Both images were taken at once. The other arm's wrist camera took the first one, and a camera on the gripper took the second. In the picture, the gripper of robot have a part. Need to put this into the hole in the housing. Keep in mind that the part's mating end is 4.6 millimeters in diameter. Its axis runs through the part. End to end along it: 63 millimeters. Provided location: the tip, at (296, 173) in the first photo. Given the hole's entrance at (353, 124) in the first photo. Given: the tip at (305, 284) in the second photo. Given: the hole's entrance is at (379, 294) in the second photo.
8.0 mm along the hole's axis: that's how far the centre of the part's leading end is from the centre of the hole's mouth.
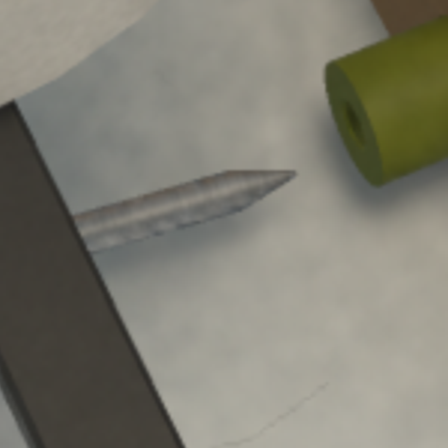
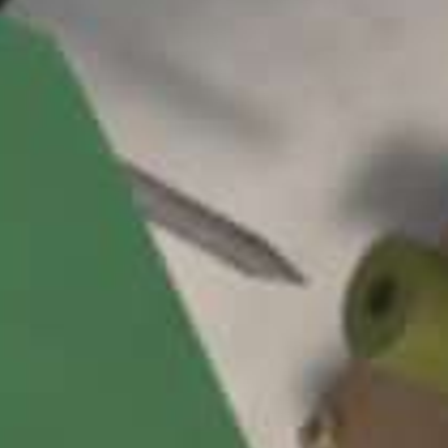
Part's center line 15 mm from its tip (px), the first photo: (163, 211)
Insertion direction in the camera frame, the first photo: [0.90, -0.39, 0.18]
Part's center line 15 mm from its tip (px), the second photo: (197, 224)
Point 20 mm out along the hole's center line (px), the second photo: (224, 229)
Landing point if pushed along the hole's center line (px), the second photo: (366, 309)
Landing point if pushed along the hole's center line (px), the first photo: (363, 145)
